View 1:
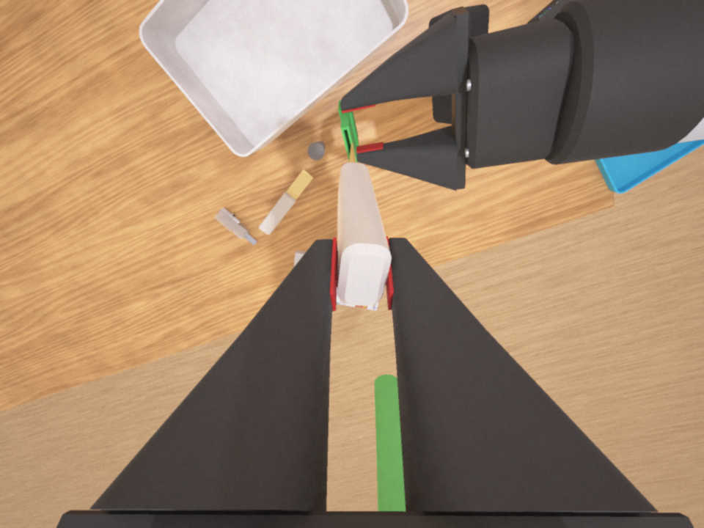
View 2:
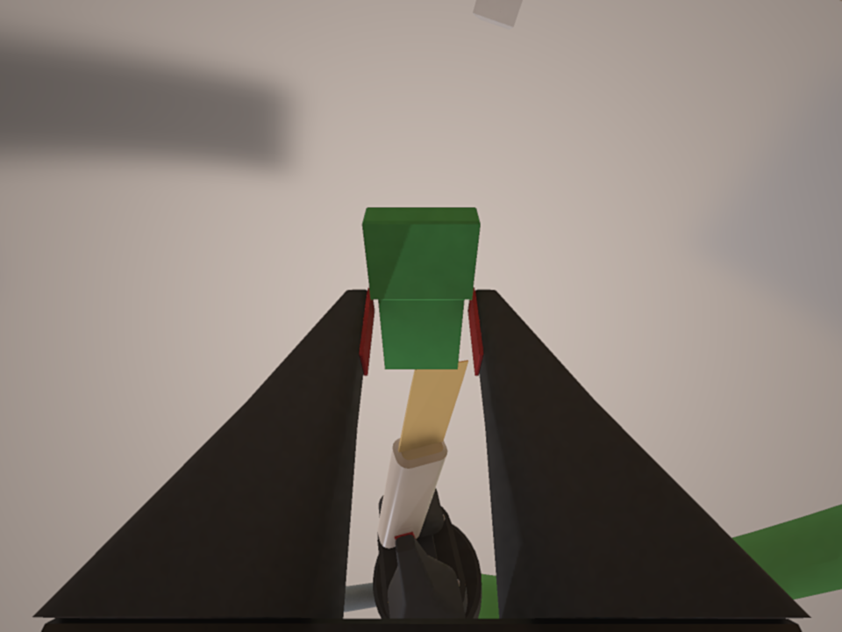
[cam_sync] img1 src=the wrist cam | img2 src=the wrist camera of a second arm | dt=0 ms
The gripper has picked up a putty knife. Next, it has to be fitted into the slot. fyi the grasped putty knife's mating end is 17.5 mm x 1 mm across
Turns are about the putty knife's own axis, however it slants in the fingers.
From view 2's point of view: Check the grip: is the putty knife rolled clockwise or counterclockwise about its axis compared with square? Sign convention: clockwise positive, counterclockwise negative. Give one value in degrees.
-9
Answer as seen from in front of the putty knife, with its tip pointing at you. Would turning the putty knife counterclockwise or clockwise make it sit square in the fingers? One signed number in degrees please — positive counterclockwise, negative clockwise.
-9
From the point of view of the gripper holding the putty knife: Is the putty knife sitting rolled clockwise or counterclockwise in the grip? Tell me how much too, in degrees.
clockwise, 9°
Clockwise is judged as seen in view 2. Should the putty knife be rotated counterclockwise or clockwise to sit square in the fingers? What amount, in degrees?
clockwise, 9°
